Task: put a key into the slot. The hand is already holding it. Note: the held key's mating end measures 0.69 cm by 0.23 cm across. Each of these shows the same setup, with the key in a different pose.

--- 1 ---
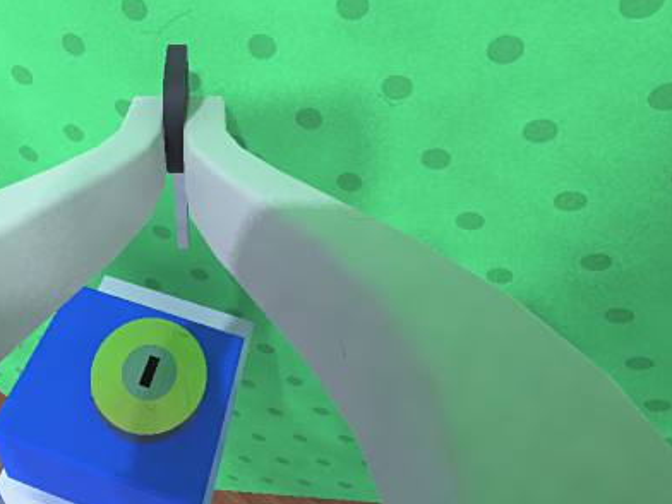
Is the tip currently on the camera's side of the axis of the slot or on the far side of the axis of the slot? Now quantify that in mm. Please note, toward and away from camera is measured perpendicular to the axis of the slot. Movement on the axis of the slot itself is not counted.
Far side, 16.8 mm
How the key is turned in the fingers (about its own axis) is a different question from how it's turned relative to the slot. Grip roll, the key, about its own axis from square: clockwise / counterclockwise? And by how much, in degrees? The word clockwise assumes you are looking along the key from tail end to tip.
0°
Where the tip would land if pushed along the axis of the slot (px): (177, 307)
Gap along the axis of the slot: 26.4 mm

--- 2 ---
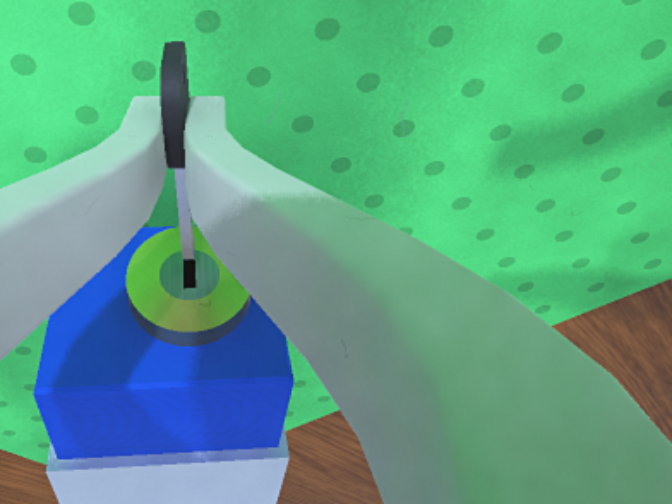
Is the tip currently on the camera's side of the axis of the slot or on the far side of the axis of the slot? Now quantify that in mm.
Far side, 4.3 mm
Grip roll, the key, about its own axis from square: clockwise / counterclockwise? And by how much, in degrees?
0°
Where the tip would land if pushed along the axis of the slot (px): (189, 257)
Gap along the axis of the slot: 0.3 mm

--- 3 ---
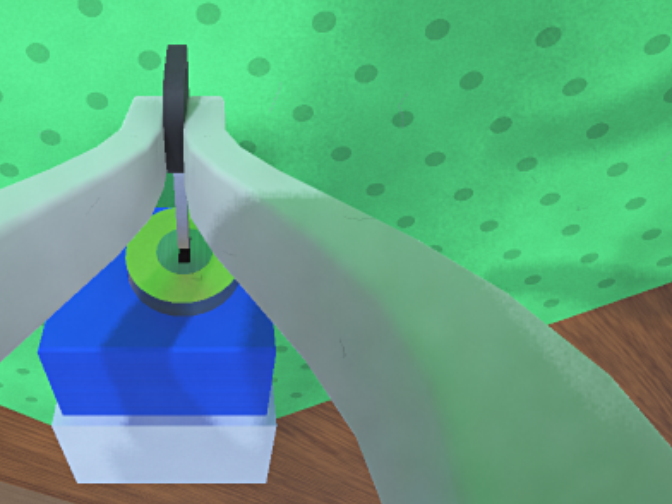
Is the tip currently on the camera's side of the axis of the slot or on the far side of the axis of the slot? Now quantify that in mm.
0.0 mm
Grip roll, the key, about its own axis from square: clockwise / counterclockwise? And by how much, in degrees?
0°
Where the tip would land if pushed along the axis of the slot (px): (184, 250)
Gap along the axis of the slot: 2.2 mm

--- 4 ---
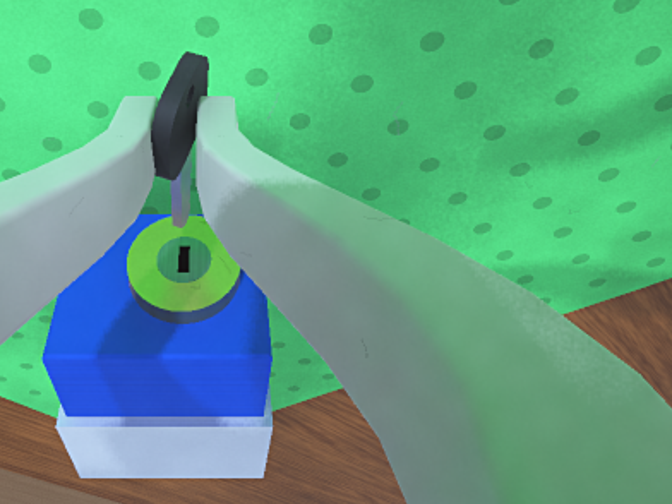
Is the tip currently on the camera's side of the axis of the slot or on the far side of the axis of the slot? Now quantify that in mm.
Far side, 6.3 mm
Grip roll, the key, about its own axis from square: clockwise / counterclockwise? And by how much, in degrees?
Clockwise, 18°
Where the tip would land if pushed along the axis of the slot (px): (183, 237)
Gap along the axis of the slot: 6.5 mm

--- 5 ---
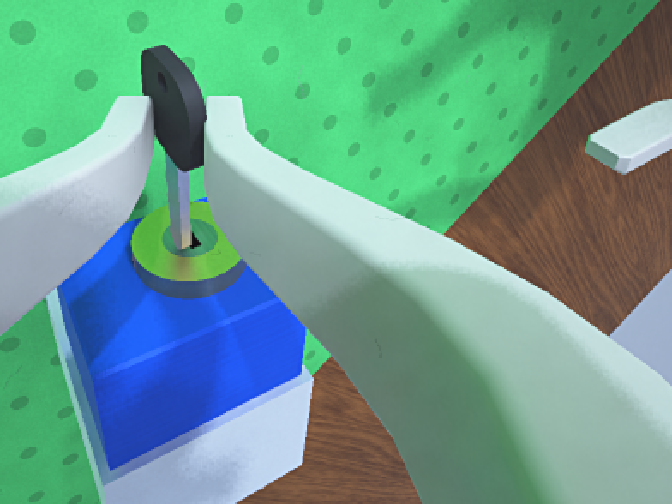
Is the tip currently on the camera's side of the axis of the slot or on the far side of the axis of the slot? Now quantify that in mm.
Camera's side, 2.5 mm
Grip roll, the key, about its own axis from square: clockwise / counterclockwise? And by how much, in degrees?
Counterclockwise, 29°
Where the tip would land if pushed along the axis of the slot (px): (180, 245)
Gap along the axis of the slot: 0.4 mm

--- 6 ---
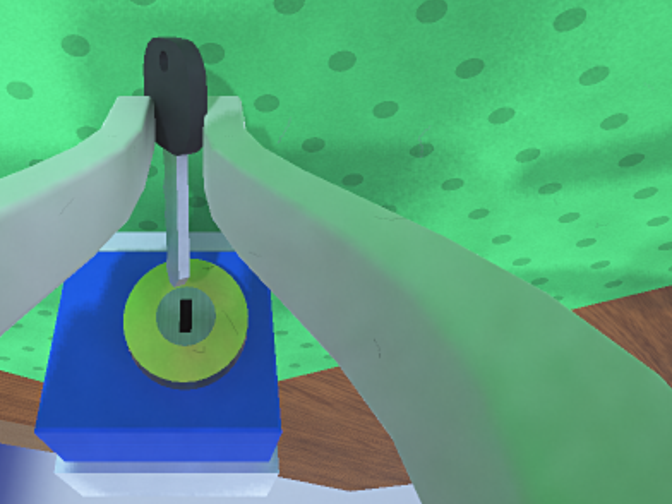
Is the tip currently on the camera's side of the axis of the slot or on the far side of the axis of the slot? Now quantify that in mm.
Far side, 1.8 mm
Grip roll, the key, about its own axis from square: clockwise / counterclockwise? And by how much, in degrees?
Counterclockwise, 28°
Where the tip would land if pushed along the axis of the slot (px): (179, 307)
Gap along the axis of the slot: 12.0 mm

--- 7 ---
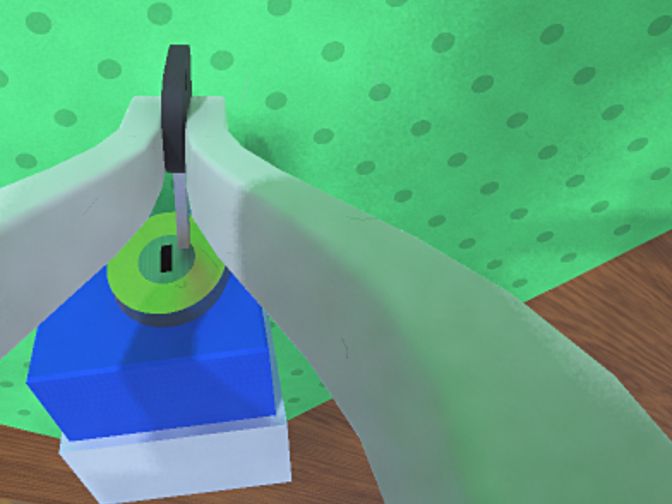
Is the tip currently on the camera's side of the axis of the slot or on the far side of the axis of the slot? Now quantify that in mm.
Far side, 2.1 mm
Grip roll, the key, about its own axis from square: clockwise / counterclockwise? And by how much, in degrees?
Clockwise, 3°
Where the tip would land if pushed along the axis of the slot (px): (184, 245)
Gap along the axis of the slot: 0.3 mm

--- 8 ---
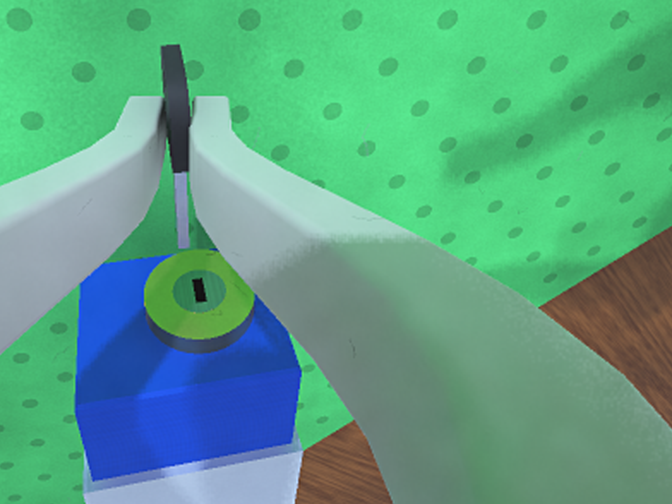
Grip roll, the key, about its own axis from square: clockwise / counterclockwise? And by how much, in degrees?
Counterclockwise, 9°
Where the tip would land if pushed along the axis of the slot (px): (185, 290)
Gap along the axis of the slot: 15.4 mm
